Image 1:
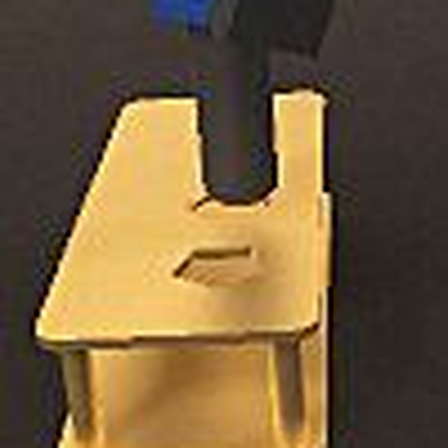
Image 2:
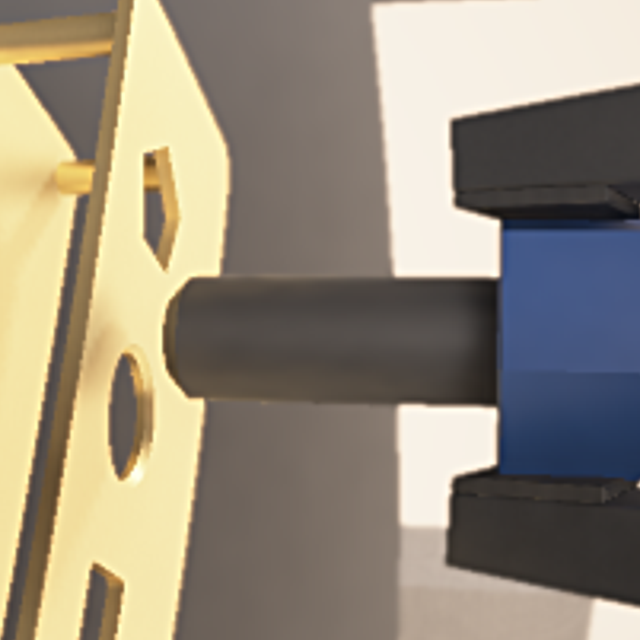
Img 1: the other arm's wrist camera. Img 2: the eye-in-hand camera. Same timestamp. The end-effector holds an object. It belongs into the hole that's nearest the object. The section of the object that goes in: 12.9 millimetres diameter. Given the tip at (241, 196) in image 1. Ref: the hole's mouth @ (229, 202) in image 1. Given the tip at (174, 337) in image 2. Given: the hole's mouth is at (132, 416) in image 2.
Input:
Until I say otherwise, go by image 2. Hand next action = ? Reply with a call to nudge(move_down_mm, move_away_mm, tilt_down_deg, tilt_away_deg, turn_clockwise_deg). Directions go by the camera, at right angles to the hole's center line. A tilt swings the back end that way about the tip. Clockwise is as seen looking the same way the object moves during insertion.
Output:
nudge(8.4, 0.1, 0, 0, 0)
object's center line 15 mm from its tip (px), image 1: (235, 114)
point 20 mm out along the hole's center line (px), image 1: (220, 97)
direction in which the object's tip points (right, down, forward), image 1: [0.04, 0.87, 0.50]
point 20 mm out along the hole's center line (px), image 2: (317, 422)
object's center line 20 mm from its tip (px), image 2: (363, 340)
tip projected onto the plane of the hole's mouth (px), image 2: (134, 337)
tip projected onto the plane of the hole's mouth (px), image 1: (243, 220)
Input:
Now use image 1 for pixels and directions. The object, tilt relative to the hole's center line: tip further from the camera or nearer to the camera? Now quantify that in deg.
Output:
0.1° nearer
